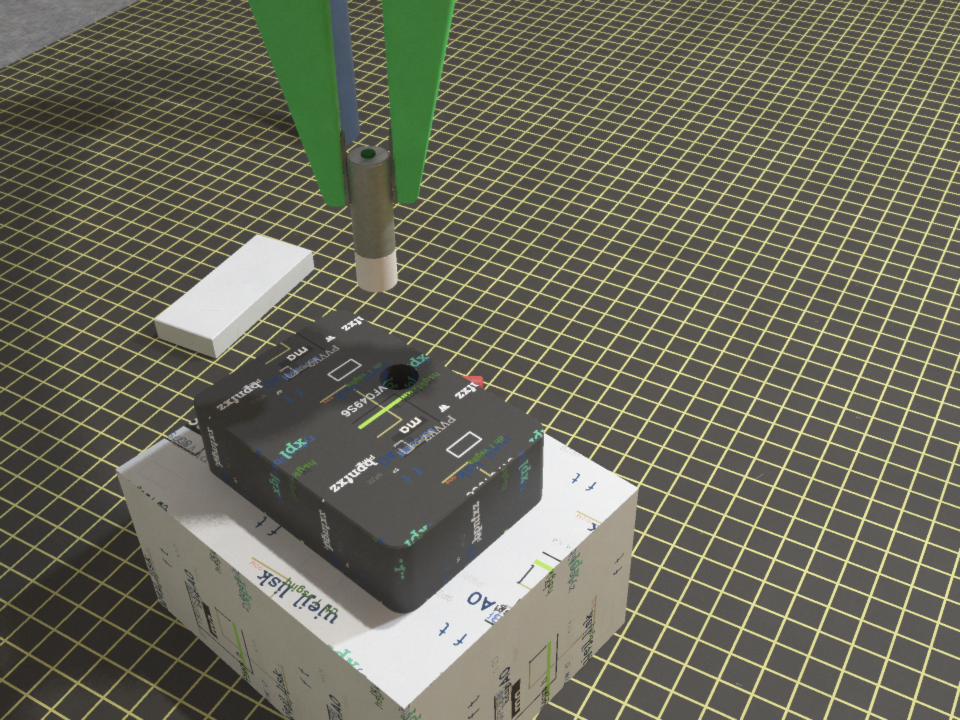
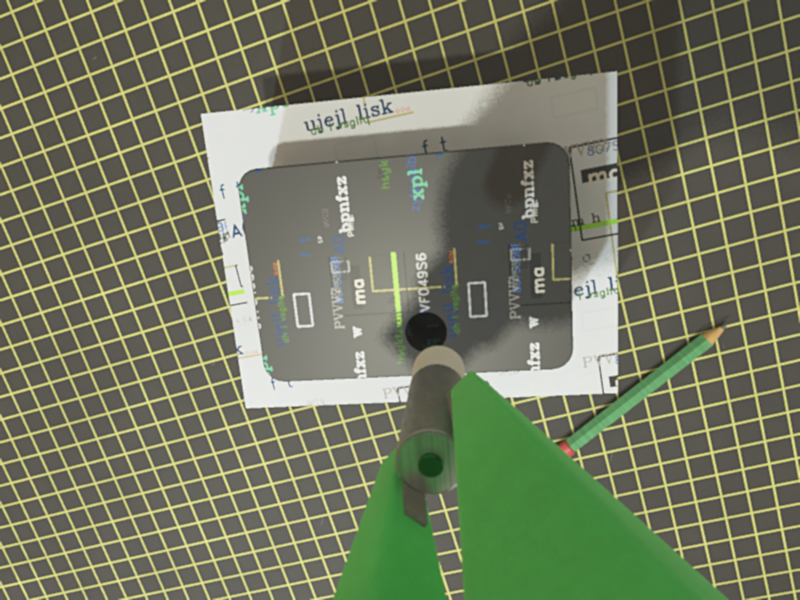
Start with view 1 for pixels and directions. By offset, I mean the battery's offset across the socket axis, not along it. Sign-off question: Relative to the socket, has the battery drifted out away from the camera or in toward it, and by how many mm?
Out away from the camera, 4 mm
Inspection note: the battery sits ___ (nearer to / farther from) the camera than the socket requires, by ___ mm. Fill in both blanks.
Farther from, 4 mm
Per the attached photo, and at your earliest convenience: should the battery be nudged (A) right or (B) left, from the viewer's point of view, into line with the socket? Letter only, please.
A
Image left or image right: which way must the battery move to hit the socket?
Image right
